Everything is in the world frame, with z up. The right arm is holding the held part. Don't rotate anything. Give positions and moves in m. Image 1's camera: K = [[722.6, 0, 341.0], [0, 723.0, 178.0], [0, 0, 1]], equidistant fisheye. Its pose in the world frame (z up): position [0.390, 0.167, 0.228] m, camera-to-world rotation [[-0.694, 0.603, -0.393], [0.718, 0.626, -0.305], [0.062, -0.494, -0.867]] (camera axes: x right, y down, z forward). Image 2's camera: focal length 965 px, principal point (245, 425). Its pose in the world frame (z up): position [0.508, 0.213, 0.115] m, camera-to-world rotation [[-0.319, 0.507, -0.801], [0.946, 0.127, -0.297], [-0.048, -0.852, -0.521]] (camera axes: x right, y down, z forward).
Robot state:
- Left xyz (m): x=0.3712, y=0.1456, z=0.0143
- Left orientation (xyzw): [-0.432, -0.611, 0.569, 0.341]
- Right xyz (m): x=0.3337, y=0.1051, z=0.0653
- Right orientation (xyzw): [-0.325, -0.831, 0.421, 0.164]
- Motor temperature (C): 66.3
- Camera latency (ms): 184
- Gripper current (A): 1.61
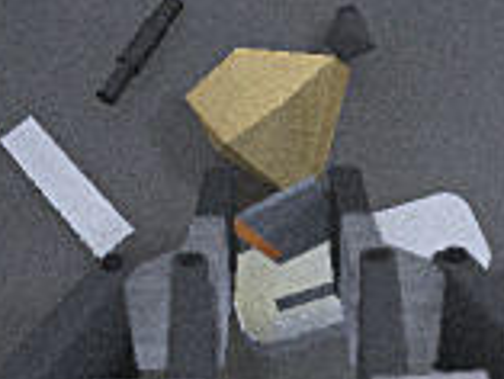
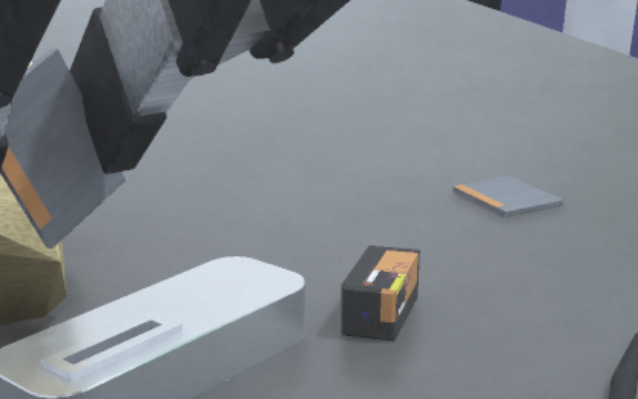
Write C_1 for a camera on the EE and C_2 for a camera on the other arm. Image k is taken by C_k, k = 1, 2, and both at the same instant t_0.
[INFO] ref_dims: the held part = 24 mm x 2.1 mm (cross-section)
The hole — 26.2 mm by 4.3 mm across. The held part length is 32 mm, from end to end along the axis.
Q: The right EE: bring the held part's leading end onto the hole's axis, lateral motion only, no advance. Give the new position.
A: x=0.3353, y=0.1083, z=0.0653
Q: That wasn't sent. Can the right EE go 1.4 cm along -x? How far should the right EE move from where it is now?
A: x=-0.0140, y=0.0000, z=0.0000
